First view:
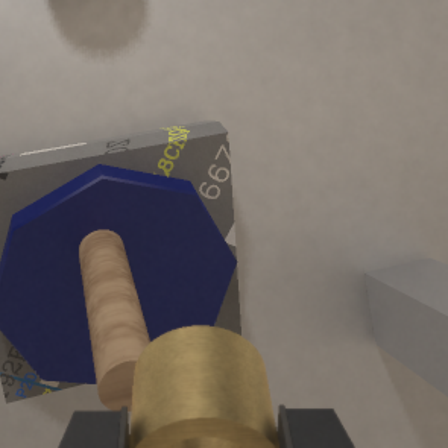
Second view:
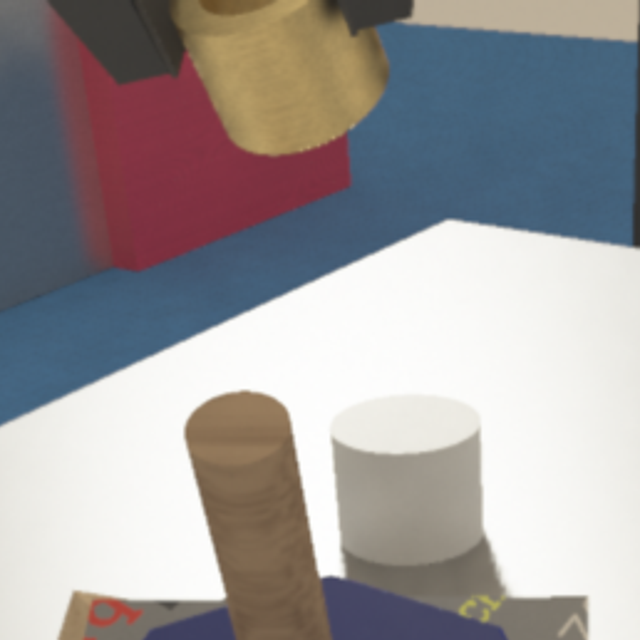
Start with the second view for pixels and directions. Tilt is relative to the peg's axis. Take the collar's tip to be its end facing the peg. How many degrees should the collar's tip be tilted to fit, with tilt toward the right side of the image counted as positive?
-14°
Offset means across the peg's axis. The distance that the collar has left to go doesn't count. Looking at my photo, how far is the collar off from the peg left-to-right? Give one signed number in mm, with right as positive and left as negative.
+16.3 mm
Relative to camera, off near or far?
Far
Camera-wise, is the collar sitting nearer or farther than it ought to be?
farther
